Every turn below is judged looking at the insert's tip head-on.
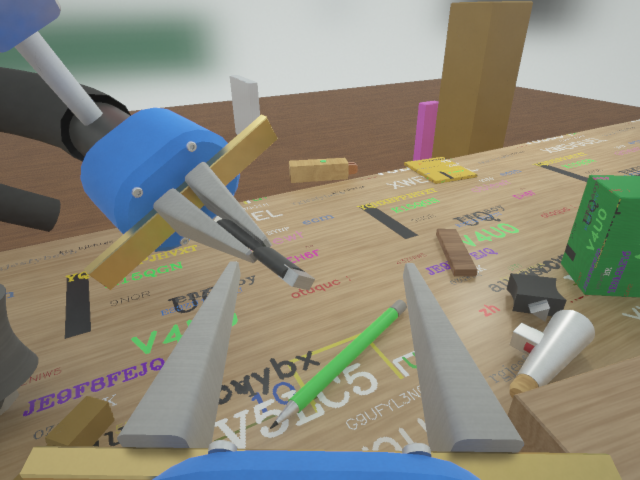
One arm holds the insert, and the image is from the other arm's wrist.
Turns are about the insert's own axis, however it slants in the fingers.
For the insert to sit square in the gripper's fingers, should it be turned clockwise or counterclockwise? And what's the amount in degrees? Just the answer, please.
Clockwise, 25°
